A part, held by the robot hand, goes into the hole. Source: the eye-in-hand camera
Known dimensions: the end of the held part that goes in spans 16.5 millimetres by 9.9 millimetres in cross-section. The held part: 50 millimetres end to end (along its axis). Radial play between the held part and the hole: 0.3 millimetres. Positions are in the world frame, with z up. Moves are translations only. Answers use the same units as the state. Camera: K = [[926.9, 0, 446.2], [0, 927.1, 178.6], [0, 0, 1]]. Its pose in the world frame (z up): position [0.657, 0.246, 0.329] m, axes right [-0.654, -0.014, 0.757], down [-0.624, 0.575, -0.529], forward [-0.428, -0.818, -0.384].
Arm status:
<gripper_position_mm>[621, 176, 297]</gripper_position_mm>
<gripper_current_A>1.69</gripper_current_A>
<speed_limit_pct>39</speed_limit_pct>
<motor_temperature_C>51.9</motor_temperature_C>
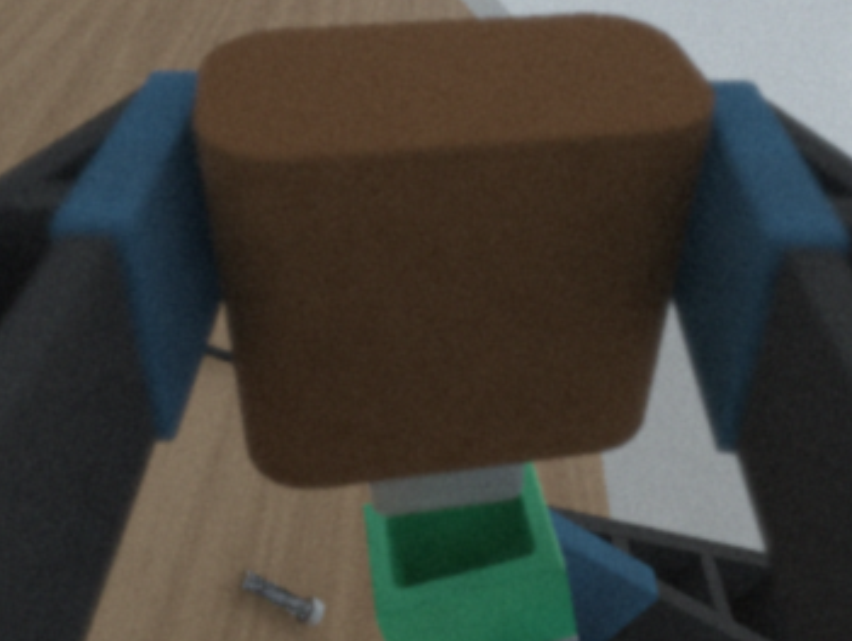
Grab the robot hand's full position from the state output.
[621, 176, 297]
